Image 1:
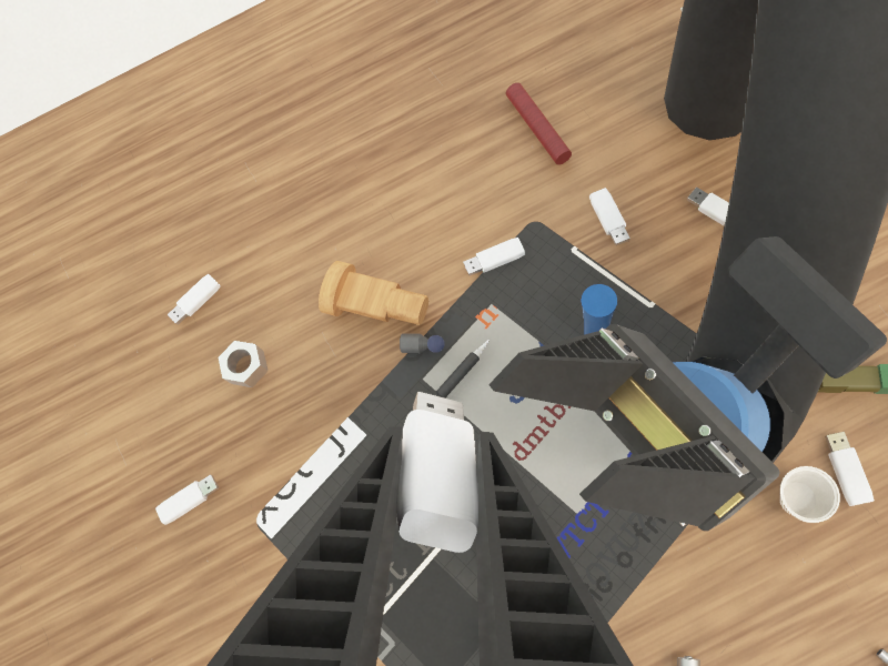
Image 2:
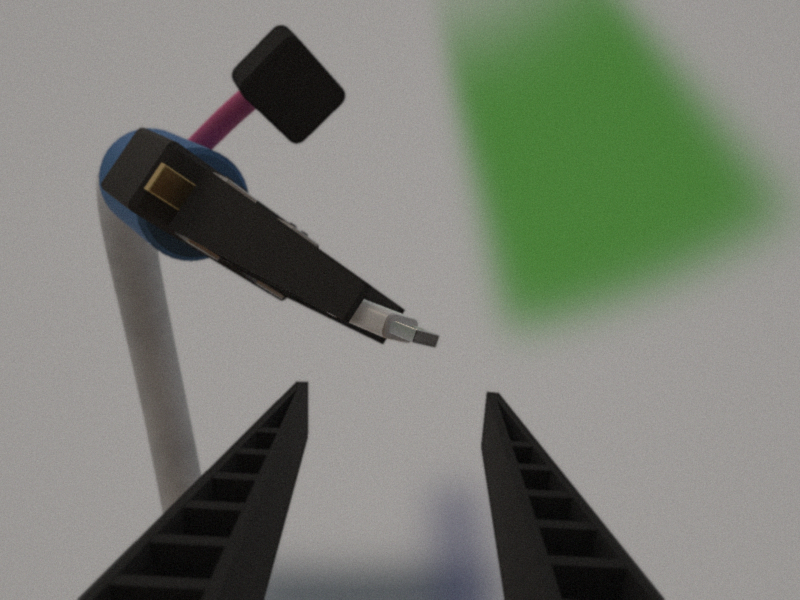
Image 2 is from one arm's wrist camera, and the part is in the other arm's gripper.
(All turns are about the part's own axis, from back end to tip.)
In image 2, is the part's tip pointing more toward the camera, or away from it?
Toward

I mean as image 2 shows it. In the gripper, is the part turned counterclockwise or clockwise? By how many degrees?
Counterclockwise, 14 degrees

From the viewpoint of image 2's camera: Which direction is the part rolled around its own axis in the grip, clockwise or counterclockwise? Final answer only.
Counterclockwise

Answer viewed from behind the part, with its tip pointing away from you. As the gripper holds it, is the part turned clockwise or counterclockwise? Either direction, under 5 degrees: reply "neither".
Clockwise
